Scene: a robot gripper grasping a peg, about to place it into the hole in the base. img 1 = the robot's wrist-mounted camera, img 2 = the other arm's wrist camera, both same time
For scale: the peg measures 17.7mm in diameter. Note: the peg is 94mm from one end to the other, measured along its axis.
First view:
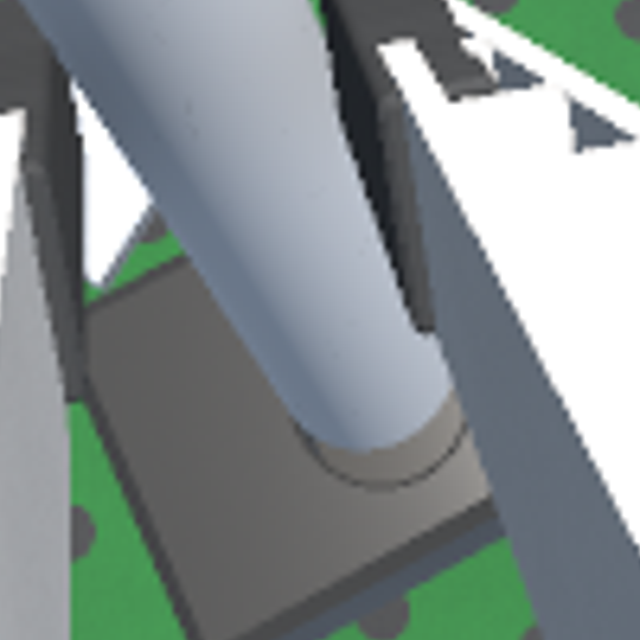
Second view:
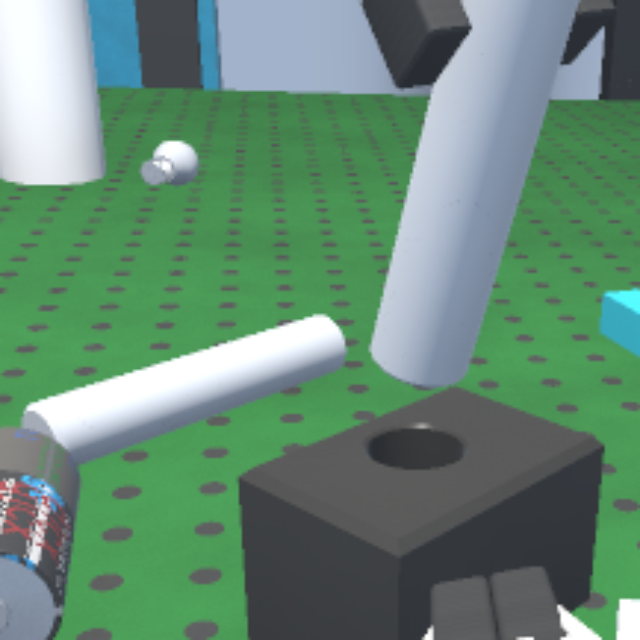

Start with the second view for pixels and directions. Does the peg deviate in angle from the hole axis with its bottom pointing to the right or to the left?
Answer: left
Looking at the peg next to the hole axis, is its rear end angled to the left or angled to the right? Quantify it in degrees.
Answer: 12° right
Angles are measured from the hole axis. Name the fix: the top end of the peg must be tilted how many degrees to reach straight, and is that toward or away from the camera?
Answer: 10 degrees away from the camera
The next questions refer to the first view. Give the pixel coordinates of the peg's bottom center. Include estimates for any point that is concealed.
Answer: (368, 363)
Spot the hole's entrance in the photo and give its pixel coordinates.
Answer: (379, 389)
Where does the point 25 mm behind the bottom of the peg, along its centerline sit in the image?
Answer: (308, 251)
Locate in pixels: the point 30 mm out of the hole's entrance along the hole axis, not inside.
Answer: (359, 341)
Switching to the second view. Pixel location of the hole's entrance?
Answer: (416, 445)
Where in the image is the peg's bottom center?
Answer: (417, 364)
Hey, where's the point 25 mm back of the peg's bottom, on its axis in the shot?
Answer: (451, 240)
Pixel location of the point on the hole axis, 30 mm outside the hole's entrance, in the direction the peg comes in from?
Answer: (418, 291)
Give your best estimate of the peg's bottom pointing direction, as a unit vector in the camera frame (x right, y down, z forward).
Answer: [-0.28, 0.79, 0.54]
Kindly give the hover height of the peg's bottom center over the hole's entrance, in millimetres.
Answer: 16.3
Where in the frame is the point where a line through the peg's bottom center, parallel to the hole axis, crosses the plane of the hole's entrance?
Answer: (416, 446)
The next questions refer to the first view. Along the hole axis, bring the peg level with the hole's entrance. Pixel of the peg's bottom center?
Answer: (379, 387)
